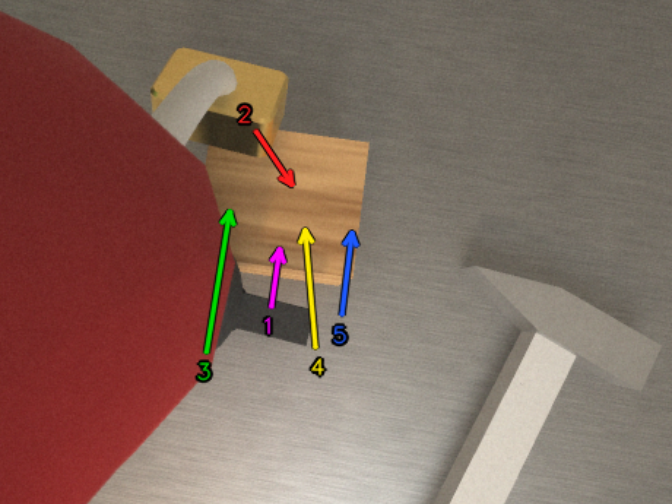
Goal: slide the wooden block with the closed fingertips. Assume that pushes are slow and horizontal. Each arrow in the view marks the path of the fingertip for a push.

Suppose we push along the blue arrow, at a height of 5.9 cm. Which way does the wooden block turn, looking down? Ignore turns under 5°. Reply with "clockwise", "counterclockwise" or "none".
counterclockwise
